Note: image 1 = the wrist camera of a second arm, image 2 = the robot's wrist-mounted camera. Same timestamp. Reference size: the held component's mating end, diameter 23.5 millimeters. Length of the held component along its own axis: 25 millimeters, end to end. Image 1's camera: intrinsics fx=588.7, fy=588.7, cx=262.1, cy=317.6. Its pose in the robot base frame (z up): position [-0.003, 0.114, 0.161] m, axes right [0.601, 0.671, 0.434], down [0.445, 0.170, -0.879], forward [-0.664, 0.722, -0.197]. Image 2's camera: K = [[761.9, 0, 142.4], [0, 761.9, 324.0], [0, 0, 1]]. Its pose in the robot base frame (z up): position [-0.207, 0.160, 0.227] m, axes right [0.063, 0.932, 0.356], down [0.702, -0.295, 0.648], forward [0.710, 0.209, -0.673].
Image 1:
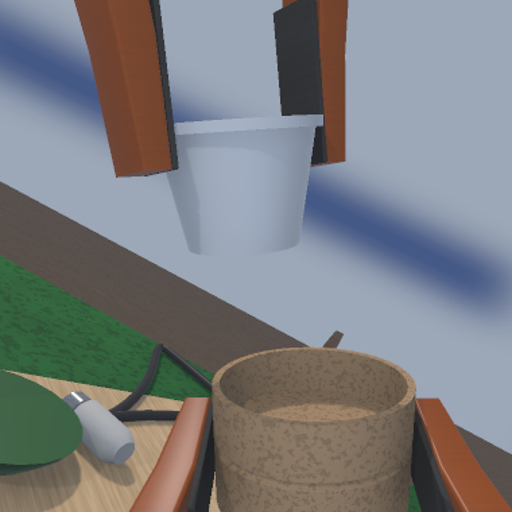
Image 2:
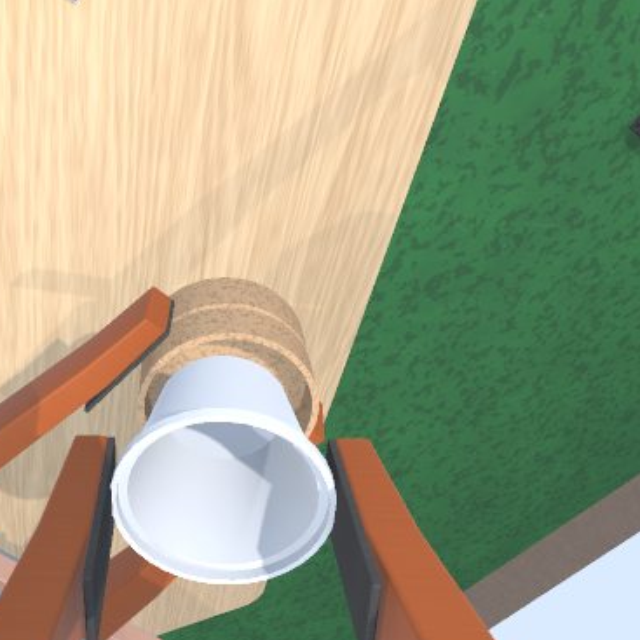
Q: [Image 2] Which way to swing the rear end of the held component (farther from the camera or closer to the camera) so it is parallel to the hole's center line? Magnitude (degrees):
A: 1° farther

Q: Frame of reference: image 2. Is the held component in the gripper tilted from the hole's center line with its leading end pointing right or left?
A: right

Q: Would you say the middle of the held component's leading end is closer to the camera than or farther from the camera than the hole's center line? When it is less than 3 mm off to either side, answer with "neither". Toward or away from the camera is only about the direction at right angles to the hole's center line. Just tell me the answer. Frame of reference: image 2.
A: closer

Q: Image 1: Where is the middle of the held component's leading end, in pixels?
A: [243, 244]

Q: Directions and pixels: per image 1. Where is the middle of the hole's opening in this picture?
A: [312, 380]

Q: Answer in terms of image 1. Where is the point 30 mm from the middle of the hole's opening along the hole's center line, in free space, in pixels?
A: [314, 230]

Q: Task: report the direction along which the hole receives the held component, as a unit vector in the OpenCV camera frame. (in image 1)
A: [0.01, 0.96, 0.28]

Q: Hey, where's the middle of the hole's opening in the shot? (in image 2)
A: [227, 409]

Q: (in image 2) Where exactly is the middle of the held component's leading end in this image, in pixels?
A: [223, 409]

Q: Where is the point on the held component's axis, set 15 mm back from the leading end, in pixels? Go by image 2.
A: [222, 463]

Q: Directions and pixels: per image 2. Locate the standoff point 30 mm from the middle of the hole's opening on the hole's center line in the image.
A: [235, 505]

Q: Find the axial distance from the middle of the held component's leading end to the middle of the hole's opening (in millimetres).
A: 25.3

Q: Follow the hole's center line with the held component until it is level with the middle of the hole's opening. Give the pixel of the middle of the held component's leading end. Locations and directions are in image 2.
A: [217, 336]

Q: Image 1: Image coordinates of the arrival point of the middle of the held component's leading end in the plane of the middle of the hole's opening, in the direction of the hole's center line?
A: [246, 357]

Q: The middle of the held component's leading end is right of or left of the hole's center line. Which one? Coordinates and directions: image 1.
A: left

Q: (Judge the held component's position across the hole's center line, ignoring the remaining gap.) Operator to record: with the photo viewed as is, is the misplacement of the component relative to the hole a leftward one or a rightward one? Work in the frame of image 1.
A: Leftward
